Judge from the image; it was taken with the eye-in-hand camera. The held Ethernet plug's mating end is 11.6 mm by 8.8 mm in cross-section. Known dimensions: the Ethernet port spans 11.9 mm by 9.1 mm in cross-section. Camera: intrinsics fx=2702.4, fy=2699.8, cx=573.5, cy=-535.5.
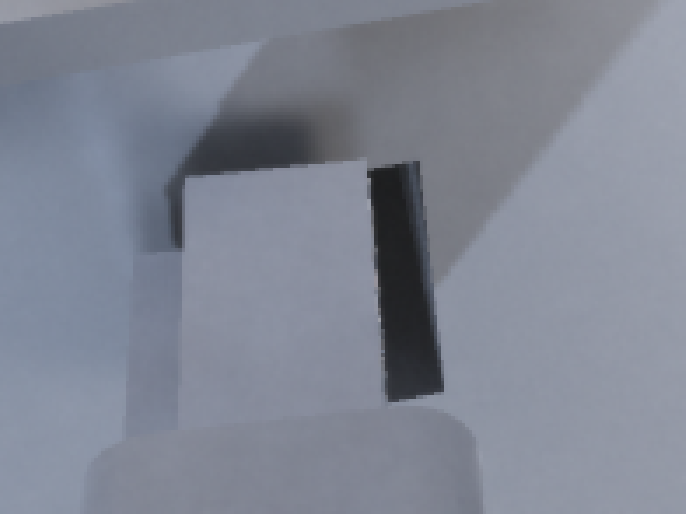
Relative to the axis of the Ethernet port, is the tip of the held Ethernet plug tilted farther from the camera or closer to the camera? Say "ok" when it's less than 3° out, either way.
ok
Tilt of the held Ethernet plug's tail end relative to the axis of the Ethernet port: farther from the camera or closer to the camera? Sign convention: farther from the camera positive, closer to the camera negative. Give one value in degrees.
-2
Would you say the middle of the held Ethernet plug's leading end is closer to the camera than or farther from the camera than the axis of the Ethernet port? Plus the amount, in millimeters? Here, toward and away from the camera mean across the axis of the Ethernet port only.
Closer, 2.6 mm
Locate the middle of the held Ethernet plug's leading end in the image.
(288, 287)
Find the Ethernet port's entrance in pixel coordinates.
(344, 295)
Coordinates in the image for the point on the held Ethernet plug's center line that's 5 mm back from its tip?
(291, 384)
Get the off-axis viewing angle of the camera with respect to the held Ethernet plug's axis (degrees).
42°
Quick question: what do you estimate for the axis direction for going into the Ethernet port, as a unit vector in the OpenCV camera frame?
[-0.20, -0.43, 0.88]
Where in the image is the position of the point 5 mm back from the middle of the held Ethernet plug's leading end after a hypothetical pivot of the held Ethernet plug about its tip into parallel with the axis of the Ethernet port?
(303, 385)
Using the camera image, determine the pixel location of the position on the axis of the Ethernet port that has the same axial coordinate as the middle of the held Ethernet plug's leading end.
(349, 327)
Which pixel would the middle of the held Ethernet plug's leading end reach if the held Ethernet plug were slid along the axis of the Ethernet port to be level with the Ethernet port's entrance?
(284, 255)
